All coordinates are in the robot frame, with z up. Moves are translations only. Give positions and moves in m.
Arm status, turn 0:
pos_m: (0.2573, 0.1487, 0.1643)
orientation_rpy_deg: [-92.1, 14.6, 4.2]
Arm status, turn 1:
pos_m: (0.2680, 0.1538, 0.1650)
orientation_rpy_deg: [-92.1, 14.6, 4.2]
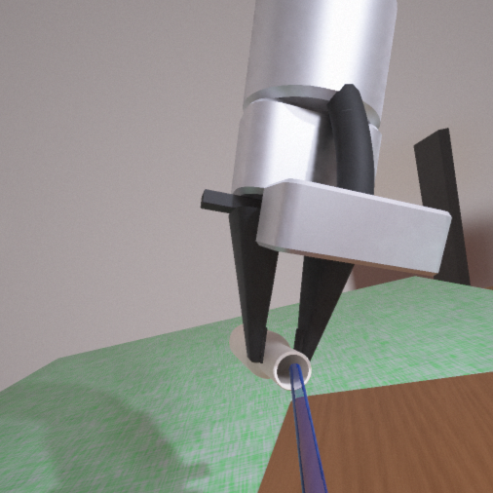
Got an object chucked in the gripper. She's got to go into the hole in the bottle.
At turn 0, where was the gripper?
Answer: (0.2573, 0.1487, 0.1643)

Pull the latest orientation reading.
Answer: [-92.1, 14.6, 4.2]

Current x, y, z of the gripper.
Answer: (0.2680, 0.1538, 0.1650)
